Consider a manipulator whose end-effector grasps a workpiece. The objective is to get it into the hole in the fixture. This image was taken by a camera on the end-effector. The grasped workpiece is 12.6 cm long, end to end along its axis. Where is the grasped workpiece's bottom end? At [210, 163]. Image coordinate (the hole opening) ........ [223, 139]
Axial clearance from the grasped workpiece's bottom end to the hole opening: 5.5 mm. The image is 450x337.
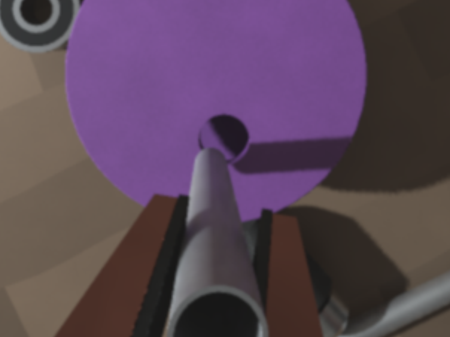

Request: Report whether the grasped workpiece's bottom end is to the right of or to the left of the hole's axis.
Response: Left
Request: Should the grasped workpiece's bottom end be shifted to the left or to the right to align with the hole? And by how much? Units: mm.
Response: Right, 3.8 mm
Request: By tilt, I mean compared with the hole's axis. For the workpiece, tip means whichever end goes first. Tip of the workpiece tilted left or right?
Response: Left
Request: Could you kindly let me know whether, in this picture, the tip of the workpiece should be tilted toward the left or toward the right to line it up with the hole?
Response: The tip should be tilted toward the right.
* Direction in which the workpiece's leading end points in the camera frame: [-0.08, 0.11, 0.99]
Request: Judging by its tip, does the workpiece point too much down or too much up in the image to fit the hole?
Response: down
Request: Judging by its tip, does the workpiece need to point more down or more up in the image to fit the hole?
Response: up
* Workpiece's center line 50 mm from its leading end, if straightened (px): [195, 222]
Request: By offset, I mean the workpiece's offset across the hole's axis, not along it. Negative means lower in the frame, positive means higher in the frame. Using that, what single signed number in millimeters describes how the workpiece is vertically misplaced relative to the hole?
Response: -6.1 mm
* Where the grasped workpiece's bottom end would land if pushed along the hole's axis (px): [211, 159]
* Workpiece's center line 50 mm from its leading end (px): [212, 193]
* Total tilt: 8 deg
